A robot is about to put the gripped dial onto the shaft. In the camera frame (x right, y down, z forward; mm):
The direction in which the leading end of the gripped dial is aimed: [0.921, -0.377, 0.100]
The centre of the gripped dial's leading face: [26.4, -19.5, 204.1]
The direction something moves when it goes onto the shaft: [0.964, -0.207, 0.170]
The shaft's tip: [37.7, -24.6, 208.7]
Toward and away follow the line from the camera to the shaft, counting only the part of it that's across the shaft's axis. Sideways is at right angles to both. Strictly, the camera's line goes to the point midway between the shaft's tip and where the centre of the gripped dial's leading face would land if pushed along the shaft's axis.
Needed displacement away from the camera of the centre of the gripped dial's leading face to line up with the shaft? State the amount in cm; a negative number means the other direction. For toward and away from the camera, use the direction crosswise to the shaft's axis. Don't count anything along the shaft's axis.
0.26
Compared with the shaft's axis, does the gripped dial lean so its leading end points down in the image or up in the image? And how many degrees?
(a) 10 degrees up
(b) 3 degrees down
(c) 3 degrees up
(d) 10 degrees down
a
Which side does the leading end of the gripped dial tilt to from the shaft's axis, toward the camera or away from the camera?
toward
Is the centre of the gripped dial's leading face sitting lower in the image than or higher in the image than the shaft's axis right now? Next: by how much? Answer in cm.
0.24 cm lower
